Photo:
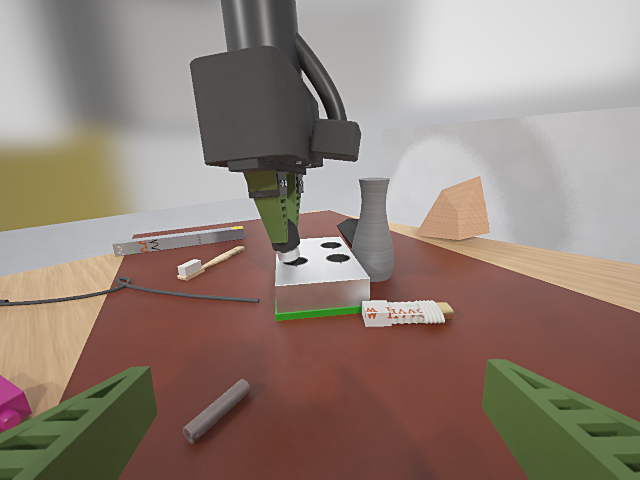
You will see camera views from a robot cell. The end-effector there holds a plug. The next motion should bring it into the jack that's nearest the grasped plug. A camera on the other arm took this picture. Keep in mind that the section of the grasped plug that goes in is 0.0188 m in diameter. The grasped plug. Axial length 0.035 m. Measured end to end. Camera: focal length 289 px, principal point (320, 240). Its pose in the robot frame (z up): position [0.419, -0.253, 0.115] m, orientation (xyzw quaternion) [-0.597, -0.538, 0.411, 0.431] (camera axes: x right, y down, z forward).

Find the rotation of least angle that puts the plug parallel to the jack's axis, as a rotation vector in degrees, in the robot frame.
[-9, -8, 0]
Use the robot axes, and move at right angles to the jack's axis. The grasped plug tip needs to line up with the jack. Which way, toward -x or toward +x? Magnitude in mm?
Can't tell exactly from this view: somewhere between 8 mm -x and 3 mm +x. A closer look or another angle would help.
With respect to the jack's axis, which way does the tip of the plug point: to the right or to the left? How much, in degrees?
Right, 9.3 degrees
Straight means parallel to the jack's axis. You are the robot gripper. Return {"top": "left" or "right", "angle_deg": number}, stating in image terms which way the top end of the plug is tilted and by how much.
{"top": "left", "angle_deg": 9.3}
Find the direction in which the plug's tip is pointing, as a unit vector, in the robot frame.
[-0.14, 0.16, -0.98]
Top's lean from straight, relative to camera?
7.8° toward the camera.
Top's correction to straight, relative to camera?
7.8° away from the camera.
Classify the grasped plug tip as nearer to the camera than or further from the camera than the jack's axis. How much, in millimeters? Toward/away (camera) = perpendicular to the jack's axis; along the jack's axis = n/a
Hard to tell from this view: somewhere between 2 mm nearer and 9 mm further. I'd look again from closer, or from another side.
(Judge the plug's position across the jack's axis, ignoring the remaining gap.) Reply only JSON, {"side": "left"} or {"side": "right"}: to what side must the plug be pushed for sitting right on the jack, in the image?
{"side": "right"}
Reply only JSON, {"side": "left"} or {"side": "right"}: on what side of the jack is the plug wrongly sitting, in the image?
{"side": "left"}
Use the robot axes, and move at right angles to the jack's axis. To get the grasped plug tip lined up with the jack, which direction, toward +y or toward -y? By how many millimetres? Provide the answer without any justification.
+y, 5 mm
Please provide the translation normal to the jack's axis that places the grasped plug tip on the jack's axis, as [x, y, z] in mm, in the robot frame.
[0.5, 4.6, 0.0]
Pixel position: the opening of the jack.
(295, 261)
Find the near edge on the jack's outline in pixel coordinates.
(296, 265)
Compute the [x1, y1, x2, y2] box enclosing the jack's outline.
[284, 257, 306, 265]
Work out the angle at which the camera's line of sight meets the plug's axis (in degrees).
62.4 degrees
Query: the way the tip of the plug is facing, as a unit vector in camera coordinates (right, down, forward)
[0.17, 0.89, 0.43]
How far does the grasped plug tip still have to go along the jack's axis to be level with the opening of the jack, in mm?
2 mm
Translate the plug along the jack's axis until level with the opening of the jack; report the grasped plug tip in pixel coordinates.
(290, 261)
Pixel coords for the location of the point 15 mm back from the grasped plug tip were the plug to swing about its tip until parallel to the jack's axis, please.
(289, 242)
